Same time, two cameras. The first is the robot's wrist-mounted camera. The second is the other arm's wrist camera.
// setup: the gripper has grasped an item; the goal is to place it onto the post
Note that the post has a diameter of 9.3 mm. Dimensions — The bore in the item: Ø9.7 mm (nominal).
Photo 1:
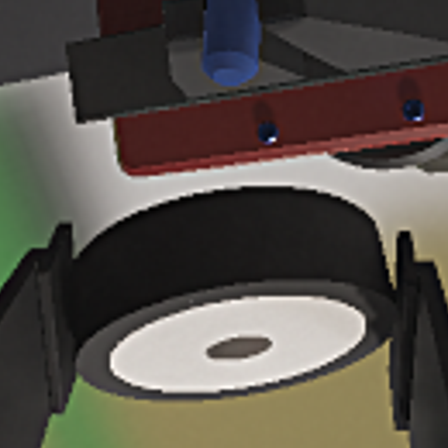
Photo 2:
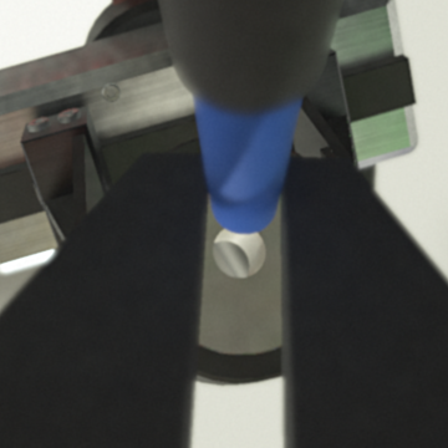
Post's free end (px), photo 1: (228, 77)
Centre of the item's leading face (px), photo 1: (224, 260)
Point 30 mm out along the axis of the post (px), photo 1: (217, 246)
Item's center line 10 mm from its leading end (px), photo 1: (234, 323)
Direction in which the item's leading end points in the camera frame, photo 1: [-0.14, -0.86, 0.49]
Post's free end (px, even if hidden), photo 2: (244, 205)
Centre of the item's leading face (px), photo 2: (239, 251)
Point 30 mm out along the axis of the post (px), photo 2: (243, 241)
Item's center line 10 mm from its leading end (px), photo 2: (229, 261)
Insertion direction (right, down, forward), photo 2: [-0.05, -0.29, -0.96]
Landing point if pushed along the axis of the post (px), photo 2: (239, 215)
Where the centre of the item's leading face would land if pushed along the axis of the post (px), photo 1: (235, 81)
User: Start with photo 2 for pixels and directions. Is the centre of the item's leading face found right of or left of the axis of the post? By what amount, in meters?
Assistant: Left, 0.0007 m
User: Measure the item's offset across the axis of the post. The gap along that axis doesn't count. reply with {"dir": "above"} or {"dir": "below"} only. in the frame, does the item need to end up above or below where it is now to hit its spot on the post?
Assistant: {"dir": "above"}
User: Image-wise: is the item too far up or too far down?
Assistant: Too far down
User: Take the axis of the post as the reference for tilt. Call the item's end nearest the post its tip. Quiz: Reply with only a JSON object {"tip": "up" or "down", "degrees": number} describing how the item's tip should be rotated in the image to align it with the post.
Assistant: {"tip": "down", "degrees": 2}
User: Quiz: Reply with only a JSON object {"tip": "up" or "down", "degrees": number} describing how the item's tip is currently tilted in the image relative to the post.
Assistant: {"tip": "up", "degrees": 2}
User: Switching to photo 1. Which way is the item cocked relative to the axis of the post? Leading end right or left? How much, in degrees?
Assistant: Left, 12°
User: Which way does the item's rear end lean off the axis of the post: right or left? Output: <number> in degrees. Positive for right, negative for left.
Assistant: 12
